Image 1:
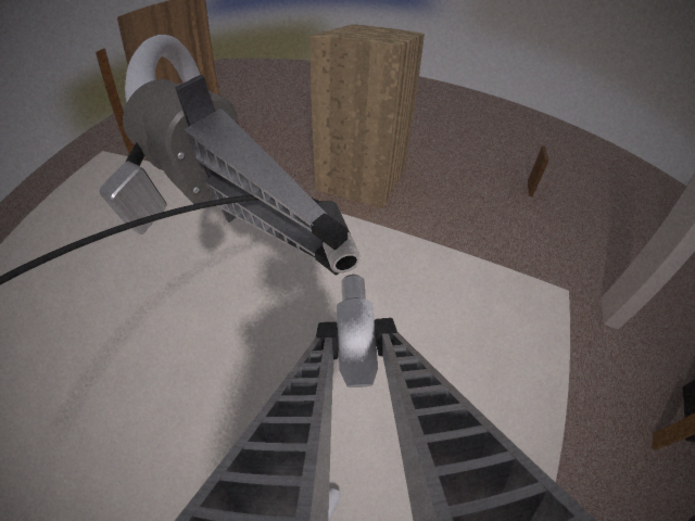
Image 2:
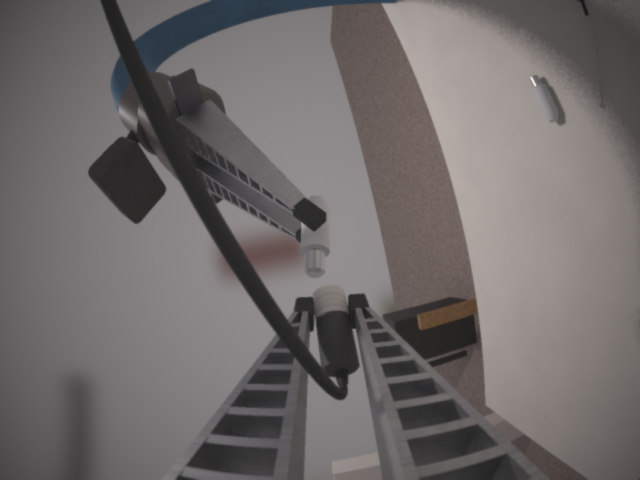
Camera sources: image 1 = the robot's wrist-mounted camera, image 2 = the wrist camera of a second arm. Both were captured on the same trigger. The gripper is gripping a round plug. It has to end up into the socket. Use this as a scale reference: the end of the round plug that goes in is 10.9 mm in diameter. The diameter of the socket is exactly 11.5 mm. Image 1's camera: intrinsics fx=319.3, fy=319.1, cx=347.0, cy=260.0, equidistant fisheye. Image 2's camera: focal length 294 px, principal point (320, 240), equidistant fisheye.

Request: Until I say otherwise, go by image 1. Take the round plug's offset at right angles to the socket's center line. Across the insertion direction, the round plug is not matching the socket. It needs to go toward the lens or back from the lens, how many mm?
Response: Back from the lens, 5.9 mm.
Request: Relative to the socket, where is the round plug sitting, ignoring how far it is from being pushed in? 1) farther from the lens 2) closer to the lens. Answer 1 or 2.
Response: 2
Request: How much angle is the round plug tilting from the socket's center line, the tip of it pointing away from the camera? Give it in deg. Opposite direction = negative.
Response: -4
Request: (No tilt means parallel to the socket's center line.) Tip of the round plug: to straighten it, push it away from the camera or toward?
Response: Away
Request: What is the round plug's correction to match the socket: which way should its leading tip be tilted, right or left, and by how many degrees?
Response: Left, 17 degrees
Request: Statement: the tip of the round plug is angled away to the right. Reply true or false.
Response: true
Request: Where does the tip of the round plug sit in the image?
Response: (352, 277)
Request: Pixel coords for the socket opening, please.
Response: (346, 262)
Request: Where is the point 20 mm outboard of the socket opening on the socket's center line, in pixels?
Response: (359, 294)
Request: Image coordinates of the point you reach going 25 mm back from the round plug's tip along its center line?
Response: (356, 328)
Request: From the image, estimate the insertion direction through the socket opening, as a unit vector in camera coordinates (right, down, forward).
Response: [-0.32, -0.75, 0.57]
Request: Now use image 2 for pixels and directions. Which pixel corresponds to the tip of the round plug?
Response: (314, 274)
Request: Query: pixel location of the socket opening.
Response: (328, 295)
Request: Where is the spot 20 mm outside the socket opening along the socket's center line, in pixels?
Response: (324, 266)
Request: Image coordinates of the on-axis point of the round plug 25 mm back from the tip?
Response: (315, 235)
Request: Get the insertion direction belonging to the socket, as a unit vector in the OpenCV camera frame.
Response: [0.11, 0.67, -0.74]
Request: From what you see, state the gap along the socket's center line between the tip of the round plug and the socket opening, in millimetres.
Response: 13.4
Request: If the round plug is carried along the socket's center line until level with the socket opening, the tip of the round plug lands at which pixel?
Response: (317, 295)
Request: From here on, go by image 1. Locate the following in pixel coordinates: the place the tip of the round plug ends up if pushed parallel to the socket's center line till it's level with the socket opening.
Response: (343, 256)
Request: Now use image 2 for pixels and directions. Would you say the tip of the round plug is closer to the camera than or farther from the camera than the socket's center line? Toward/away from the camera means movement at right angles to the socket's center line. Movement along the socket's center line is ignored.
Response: closer
